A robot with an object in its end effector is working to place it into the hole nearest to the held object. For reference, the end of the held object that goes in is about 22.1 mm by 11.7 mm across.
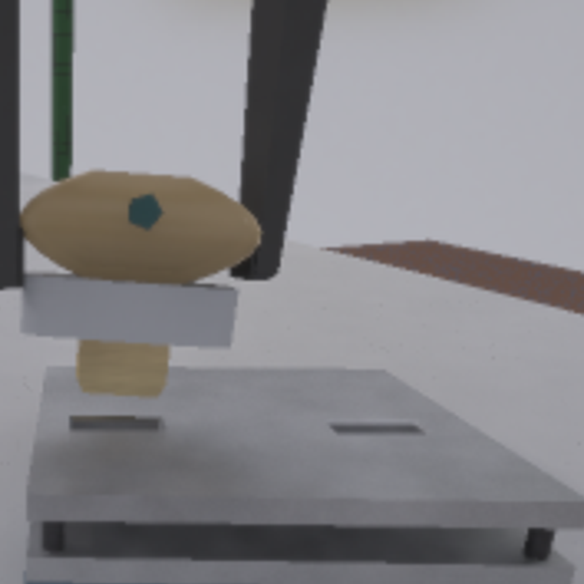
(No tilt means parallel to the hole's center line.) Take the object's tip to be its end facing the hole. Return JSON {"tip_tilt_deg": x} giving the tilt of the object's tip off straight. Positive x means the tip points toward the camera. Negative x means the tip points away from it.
{"tip_tilt_deg": 4}
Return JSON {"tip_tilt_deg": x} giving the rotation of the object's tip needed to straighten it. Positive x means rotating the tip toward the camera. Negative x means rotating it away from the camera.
{"tip_tilt_deg": -4}
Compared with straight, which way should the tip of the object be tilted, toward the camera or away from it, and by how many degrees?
Away from the camera, 4°
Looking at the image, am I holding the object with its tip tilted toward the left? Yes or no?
Yes
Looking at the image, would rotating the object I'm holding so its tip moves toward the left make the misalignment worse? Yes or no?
Yes
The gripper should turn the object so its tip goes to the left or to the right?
So the tip goes to the right.
